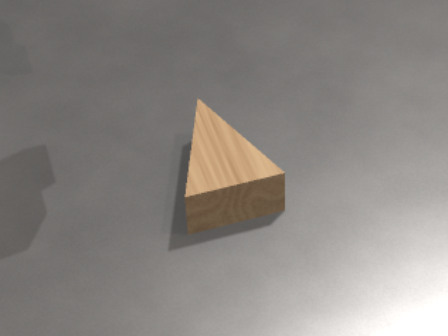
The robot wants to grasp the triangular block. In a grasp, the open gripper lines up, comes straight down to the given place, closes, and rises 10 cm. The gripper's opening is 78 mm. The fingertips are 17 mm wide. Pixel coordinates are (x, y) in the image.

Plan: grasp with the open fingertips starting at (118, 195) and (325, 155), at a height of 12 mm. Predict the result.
It's held firmly, and lifts cleanly.
